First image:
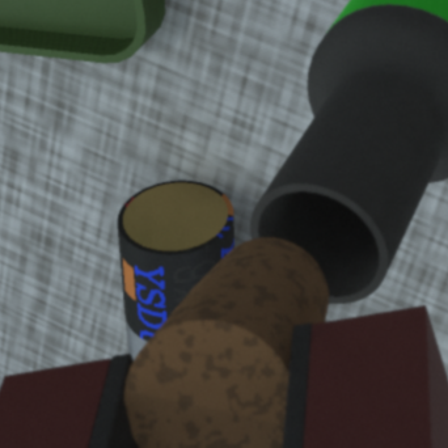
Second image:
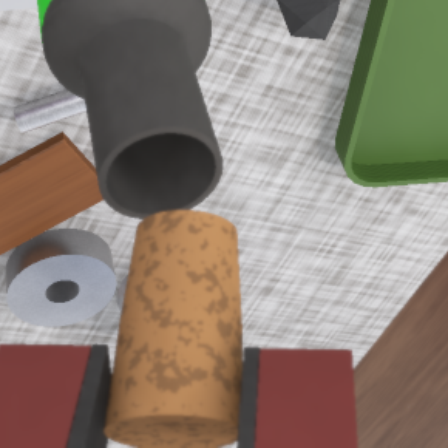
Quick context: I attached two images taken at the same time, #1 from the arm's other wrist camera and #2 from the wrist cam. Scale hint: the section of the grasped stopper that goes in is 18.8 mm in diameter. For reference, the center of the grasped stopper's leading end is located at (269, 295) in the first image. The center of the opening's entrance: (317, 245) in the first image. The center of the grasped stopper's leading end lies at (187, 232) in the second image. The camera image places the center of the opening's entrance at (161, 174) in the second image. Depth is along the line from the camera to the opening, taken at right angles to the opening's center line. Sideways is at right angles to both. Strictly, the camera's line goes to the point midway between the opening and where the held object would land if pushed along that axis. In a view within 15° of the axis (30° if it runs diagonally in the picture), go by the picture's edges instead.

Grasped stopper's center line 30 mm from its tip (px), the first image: (213, 400)
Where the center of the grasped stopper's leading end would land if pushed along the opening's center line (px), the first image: (303, 237)
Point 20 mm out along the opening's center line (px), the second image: (182, 263)
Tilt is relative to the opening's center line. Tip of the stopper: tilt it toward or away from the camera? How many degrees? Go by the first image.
Toward, 22°
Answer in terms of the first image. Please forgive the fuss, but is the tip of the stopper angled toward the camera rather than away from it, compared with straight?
No
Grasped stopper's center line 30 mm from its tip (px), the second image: (174, 425)
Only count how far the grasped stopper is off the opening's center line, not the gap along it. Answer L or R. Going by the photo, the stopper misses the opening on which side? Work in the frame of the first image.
L
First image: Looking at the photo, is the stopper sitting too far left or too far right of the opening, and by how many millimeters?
Too far left, 2 mm
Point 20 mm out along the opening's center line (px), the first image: (264, 340)
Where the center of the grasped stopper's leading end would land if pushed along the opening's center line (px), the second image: (173, 178)
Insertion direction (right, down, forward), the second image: [-0.27, -0.57, 0.77]
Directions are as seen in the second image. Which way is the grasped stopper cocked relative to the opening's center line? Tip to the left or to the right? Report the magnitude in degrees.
Right, 16°
